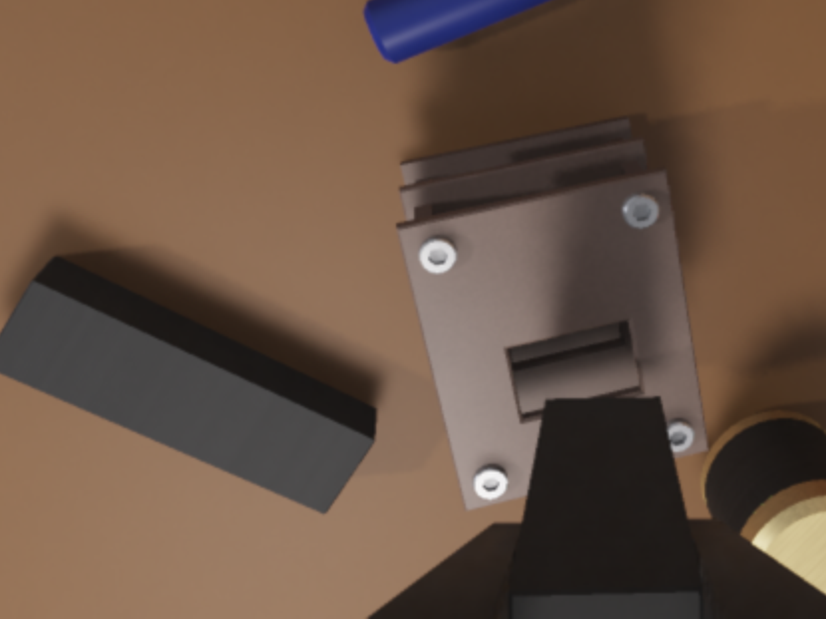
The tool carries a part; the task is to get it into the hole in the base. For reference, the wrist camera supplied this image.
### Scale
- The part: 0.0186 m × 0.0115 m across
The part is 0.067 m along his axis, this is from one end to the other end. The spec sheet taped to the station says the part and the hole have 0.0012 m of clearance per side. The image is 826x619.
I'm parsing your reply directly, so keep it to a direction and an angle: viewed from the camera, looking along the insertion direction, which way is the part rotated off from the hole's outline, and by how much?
clockwise 10°

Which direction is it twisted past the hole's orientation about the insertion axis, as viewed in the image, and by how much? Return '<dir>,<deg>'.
clockwise,10

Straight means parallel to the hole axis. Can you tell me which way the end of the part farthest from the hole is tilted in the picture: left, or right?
Left

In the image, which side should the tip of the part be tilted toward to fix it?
Left

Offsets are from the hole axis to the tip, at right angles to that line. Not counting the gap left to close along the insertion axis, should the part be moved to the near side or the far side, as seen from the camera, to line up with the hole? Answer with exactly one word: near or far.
near

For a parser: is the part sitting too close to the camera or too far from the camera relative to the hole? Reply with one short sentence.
It is too far from the camera.

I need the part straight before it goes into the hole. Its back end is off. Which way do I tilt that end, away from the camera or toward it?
Away from the camera.

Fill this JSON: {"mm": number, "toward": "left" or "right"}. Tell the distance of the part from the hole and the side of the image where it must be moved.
{"mm": 1, "toward": "left"}

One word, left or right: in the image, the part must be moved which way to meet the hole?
left

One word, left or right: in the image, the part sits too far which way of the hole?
right
